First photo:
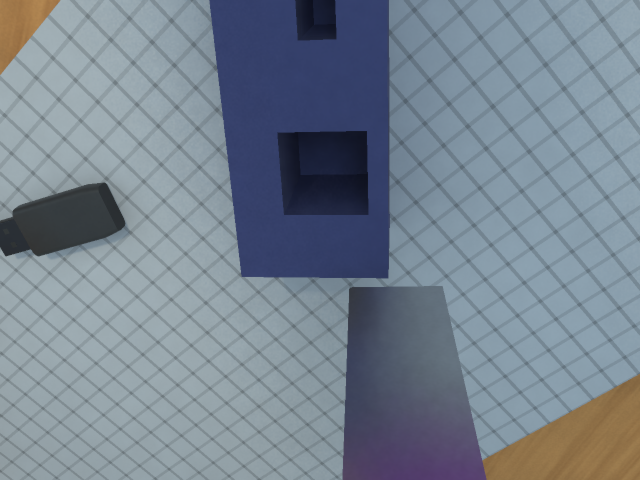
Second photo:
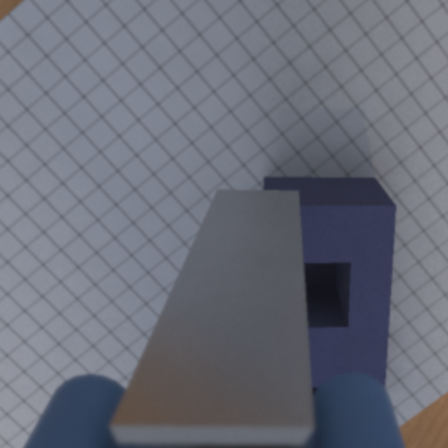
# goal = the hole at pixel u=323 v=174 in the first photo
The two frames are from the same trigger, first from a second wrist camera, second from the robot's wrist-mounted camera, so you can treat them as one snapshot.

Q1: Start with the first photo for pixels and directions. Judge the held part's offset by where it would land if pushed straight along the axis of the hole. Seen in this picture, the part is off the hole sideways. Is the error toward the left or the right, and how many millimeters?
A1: Toward the right, 22.6 mm
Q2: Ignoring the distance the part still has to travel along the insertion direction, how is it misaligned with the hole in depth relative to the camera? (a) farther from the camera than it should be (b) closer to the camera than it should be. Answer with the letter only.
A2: a
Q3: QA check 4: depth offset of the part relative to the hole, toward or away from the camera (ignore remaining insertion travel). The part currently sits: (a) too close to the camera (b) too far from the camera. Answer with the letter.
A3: b
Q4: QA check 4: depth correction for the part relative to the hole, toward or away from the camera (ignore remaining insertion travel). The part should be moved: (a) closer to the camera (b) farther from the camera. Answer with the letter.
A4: a
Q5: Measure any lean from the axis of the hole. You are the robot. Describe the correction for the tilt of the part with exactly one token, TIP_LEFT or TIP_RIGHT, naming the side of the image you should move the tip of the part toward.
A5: TIP_RIGHT
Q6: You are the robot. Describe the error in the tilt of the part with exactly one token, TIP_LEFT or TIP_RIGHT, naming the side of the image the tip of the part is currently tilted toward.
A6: TIP_LEFT
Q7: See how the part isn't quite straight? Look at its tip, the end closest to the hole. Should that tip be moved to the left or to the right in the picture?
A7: Right
